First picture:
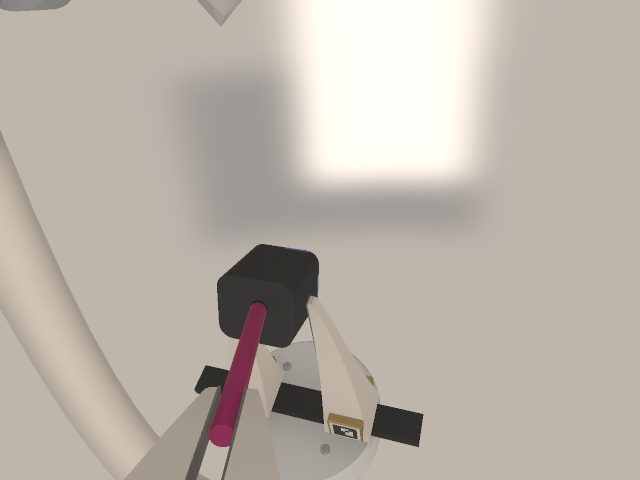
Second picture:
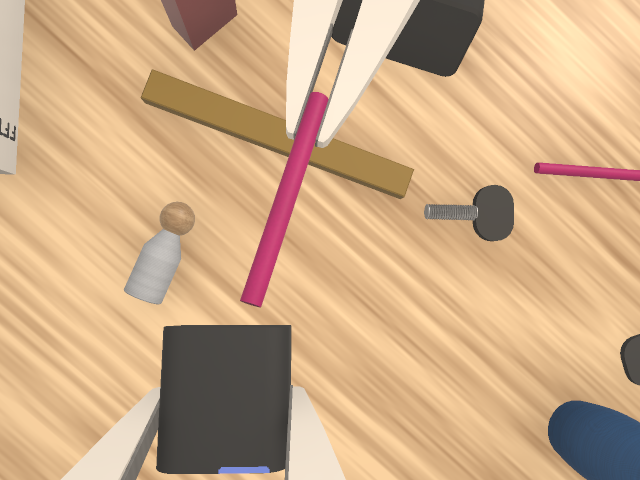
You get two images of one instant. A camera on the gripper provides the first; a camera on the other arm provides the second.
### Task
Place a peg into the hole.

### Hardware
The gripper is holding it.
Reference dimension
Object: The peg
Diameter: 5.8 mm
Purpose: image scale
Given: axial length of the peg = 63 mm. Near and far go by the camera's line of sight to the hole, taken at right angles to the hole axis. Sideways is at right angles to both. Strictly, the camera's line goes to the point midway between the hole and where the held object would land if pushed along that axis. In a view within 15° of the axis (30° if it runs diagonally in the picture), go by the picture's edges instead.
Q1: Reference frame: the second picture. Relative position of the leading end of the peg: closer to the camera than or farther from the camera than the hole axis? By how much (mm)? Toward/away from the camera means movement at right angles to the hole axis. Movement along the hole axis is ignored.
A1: 2.5 mm farther
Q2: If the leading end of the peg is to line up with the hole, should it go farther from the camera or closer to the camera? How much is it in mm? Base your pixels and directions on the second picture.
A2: 2.5 mm closer
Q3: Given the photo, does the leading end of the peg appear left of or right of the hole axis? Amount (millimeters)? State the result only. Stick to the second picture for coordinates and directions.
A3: 2.5 mm right
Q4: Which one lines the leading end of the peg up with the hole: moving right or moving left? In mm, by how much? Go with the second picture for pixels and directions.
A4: 2.5 mm left
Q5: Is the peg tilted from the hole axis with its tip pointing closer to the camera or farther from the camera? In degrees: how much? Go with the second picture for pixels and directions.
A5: 3 degrees closer
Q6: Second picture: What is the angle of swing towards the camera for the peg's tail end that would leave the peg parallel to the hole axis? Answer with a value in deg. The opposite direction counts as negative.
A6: 3
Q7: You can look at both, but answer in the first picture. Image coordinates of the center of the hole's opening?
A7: (258,308)
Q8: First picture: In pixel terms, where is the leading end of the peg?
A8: (258,310)
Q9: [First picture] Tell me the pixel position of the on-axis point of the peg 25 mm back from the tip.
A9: (247,347)
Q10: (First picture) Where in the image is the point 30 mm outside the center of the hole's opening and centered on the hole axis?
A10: (218,356)
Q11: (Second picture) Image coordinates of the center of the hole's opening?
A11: (240,325)
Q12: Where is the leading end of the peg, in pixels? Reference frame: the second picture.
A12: (250,304)
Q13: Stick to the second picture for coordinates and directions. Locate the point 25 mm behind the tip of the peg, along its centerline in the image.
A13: (279,216)
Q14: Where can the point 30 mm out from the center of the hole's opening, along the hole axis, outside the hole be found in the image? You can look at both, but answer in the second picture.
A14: (243,209)
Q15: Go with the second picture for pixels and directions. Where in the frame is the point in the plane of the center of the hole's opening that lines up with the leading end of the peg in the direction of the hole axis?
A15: (250,325)
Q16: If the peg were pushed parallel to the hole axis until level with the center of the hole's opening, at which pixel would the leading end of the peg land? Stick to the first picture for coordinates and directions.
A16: (264,302)
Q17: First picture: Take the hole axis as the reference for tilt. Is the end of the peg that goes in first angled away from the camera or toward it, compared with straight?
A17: away
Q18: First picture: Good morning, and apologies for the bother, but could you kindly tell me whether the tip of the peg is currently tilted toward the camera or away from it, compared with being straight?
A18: Away
